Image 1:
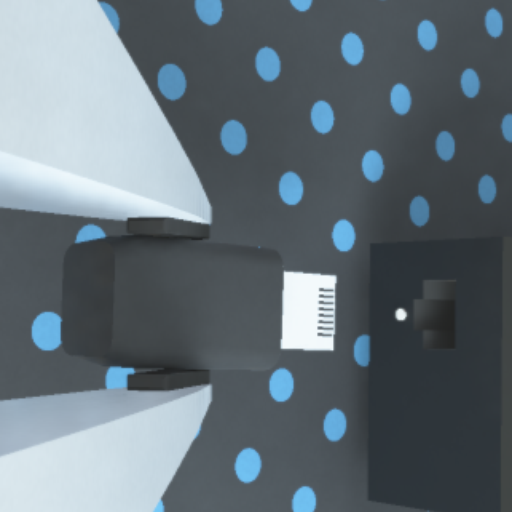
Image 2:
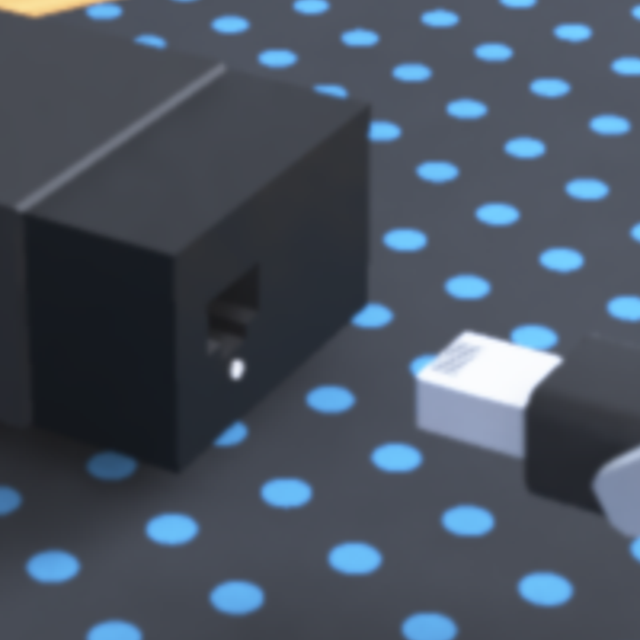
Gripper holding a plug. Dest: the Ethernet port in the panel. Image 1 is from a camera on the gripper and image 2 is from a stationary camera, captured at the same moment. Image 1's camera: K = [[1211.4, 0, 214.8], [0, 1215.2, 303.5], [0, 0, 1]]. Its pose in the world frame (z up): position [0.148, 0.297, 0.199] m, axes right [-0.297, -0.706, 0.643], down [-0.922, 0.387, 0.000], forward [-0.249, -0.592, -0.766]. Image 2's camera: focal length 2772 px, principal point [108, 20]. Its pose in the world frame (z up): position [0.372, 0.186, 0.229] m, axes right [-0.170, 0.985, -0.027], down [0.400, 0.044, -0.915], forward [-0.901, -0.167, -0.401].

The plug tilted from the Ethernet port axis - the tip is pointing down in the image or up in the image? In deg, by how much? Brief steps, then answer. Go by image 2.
Tip at [440, 379]
20 mm back along its center line: [598, 423]
If it were straight, that would be at [600, 427]
The difference has a component of 2.7 px up in the image
At about 9.01 px/mm, that's 2.7 / 9.01 = 0.3 mm
Its rear end leans asin(0.3 / 20) = 1° that way, so its tip points down in the image
Answer: down, 1 deg

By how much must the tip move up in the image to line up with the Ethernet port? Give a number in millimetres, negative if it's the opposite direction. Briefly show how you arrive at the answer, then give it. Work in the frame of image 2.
Tip at [440, 379], Ethernet port at [233, 307]
Gap along the axis ≈ 27.8 mm
Pushed straight in, it lands at [233, 317]
Its miss has a component of 9.3 px down in the image
Scale that way ≈ 8.34 px/mm
Offset = 9.3 / 8.34 = 1.1 mm
Answer: 1.1

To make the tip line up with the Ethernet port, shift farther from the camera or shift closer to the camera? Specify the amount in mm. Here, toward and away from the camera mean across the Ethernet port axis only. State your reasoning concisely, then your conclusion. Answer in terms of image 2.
Image 2: tip at [440, 379], Ethernet port at [233, 307]
Image 1: tip at [320, 312], Ethernet port at [439, 314]
Let g be the gap along the axis, d the offset away from image 2's camera, and s the offset downward in image 2
s ≈ 1.1 mm
In image 2 it looks 25.1 mm out along the axis: 0.89 g + 0.45 d = 25.1
In image 1 it looks 0.0 mm across the axis (down is positive): 0.83 d - 0.55 s = 0.0
Solving: g = 27.8 mm, d = 0.7 mm
Answer: closer, 0.7 mm

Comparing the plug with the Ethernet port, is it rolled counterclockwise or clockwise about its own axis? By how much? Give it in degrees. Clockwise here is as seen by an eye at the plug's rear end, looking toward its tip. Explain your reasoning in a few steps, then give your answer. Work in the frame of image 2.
Across its tip, its midline runs from [439, 345] to [440, 412]
Matched to the Ethernet port, that would run from [439, 345] to [440, 412]
So it's rolled about 0°
Answer: 0 deg

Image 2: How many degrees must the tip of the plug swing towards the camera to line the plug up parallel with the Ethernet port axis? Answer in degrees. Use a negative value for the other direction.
3

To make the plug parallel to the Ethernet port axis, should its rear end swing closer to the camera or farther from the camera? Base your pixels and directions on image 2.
farther
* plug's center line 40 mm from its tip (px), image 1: [121, 301]
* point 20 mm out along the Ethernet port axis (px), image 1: [359, 313]
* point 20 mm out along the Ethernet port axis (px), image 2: [380, 351]
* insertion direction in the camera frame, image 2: [-0.83, -0.20, 0.51]
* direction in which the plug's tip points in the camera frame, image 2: [-0.82, -0.18, 0.55]
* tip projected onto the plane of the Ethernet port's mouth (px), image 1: [433, 314]
